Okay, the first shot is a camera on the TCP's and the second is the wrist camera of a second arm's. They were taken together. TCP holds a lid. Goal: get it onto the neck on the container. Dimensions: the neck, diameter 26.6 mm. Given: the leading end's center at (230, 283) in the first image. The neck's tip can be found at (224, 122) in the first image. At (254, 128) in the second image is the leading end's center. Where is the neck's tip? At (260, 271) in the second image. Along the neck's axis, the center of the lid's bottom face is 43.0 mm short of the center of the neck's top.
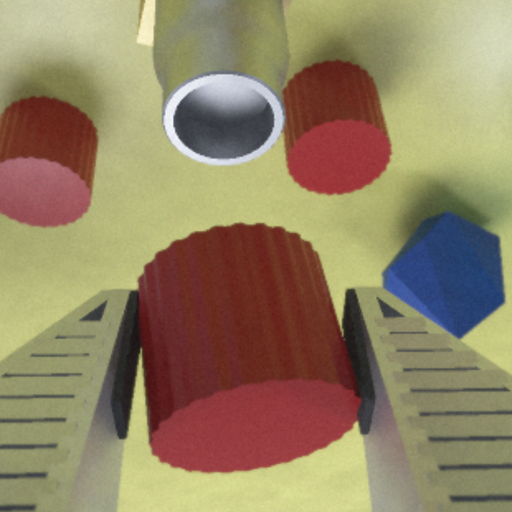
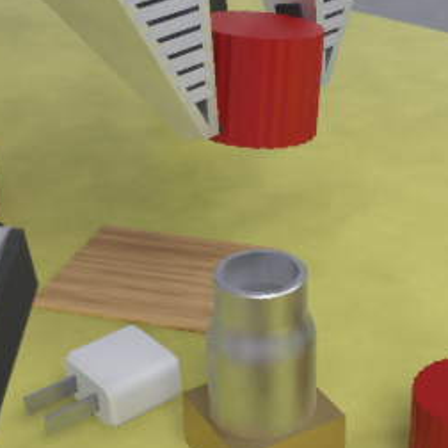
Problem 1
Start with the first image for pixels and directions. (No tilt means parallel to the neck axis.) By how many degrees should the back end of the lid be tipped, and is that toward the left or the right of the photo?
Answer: 7°, toward the left.
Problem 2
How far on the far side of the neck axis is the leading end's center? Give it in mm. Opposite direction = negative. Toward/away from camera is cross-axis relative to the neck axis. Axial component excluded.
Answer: -1.1
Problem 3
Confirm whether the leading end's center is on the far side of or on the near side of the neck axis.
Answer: near side
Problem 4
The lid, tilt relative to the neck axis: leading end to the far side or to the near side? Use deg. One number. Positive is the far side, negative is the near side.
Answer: 1
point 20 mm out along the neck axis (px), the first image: (226, 191)
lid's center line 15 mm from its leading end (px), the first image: (244, 358)
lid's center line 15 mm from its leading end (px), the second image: (257, 73)
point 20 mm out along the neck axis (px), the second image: (259, 207)
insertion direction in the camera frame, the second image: [-0.03, 0.90, 0.44]
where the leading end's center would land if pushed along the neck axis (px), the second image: (257, 270)
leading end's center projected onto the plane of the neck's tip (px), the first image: (223, 119)
